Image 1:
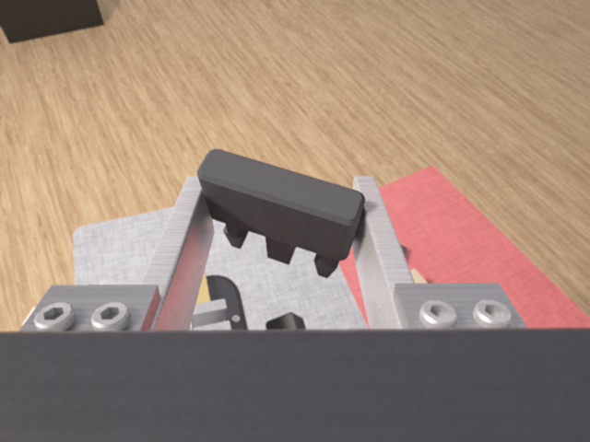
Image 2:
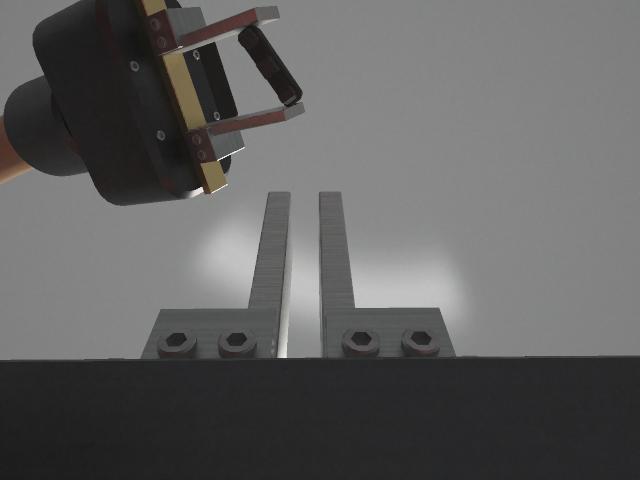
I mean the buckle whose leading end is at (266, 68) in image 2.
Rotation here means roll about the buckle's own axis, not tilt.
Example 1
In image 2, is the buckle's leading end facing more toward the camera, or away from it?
Toward
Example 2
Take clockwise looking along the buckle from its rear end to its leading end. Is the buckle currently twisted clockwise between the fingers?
Yes
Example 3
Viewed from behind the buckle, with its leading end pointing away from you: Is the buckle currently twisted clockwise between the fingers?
Yes
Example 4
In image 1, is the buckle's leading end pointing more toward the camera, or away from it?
Away
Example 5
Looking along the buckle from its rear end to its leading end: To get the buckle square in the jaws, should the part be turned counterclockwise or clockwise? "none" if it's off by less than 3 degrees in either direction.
Counterclockwise
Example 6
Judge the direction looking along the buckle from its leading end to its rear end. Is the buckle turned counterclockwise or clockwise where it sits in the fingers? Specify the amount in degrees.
Counterclockwise, 20 degrees
